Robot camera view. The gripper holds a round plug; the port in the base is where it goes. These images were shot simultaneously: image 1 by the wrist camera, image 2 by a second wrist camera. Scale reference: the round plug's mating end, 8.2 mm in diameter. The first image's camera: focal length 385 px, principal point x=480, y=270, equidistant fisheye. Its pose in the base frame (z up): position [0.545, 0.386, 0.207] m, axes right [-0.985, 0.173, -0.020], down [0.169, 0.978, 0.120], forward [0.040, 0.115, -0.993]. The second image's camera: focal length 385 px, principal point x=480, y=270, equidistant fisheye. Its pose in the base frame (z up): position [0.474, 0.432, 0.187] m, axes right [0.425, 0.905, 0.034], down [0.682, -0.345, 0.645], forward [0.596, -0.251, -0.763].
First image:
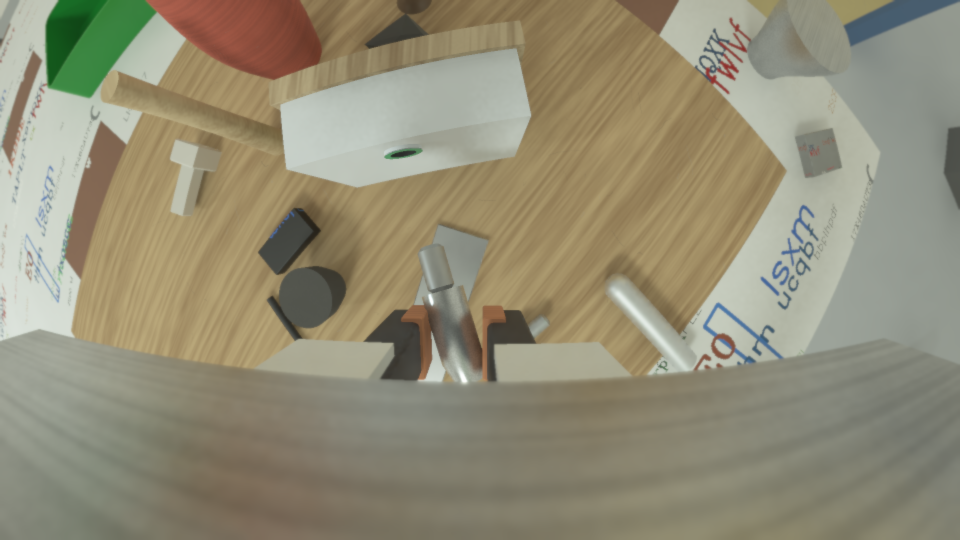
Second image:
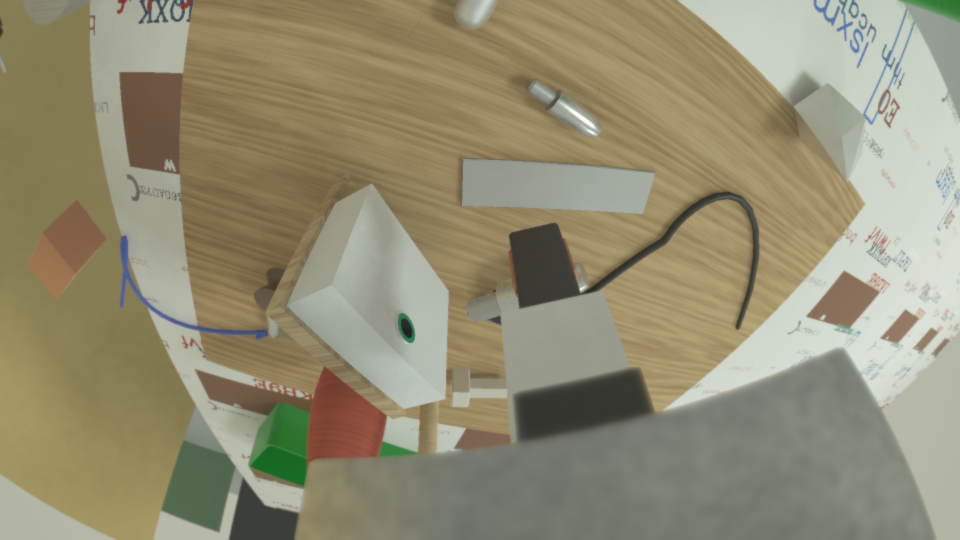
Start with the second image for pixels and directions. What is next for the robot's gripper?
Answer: Tilt the round plug's tail end 11° further from the camera, pivoting on its tip. Shift the round plug 2 mm toward the top of the picture and 9 mm further from the camera. Then slide it straight in.
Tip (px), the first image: x=429, y=246
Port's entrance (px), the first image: x=403, y=153
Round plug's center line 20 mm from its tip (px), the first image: x=448, y=310
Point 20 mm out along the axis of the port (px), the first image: x=413, y=213
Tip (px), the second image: x=471, y=312
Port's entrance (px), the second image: x=406, y=328
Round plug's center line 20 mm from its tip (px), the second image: x=521, y=295
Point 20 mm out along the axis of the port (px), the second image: x=450, y=313
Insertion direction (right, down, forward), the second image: [-0.90, 0.34, 0.25]
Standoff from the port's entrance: 31 mm
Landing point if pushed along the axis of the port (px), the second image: x=398, y=337
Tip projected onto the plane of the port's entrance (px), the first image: x=412, y=146
